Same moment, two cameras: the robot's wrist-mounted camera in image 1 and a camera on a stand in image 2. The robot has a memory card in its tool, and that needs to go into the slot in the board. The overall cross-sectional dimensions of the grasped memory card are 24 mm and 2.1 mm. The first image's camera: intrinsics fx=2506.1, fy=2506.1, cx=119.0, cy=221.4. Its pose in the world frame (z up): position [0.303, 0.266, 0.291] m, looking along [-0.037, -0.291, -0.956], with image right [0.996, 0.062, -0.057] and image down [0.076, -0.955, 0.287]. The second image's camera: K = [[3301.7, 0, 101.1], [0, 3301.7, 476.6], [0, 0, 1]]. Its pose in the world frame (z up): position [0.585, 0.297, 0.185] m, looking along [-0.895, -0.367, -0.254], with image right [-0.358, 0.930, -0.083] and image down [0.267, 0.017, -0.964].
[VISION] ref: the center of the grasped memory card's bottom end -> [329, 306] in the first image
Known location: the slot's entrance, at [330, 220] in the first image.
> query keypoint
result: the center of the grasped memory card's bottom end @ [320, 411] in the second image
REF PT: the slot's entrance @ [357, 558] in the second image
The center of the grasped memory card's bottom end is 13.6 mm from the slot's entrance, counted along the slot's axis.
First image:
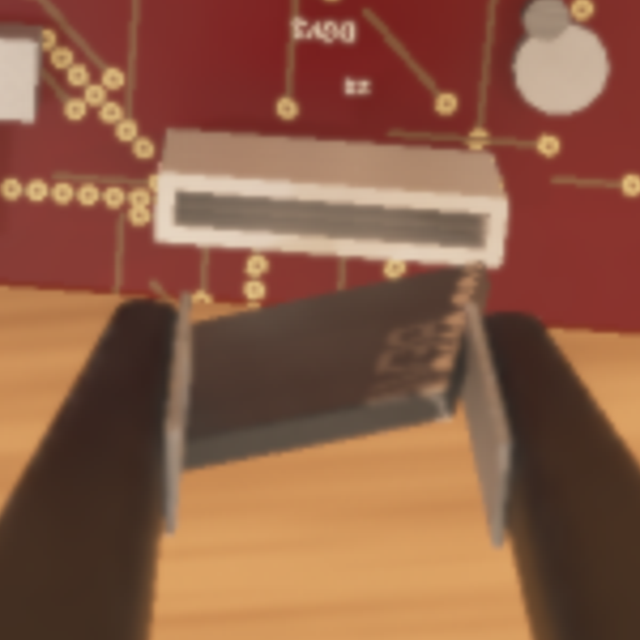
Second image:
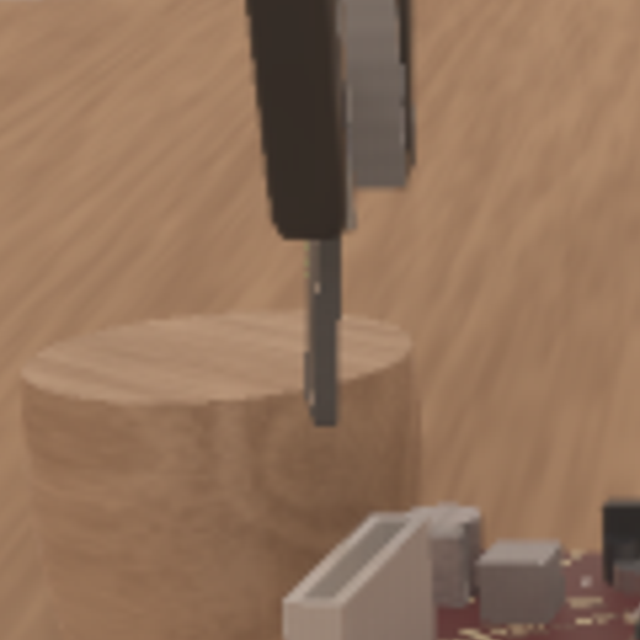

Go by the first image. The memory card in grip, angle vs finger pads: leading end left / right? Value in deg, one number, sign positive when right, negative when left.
9.0

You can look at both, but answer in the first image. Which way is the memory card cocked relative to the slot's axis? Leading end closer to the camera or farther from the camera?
farther

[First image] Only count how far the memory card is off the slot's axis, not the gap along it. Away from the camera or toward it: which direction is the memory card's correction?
Toward the camera.

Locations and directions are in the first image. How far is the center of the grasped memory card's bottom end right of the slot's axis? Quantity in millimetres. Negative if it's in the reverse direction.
-0.6

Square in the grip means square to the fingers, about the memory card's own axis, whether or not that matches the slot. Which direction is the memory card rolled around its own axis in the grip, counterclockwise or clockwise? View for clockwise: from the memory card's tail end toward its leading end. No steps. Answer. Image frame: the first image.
counterclockwise

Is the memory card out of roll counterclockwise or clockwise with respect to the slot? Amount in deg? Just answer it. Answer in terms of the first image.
counterclockwise, 19.6 degrees

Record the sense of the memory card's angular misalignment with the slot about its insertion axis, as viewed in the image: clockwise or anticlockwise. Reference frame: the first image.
anticlockwise

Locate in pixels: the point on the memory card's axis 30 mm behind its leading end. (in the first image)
[266, 431]

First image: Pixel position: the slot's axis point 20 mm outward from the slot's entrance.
[336, 300]

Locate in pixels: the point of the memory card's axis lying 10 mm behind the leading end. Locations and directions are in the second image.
[322, 299]

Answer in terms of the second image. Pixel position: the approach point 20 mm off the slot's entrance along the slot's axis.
[343, 342]

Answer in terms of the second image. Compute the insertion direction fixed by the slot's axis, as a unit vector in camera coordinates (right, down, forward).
[0.08, 0.96, 0.25]

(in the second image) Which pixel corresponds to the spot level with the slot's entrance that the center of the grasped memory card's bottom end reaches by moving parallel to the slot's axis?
[330, 556]

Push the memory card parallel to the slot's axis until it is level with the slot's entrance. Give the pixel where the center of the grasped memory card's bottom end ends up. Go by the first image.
[325, 251]
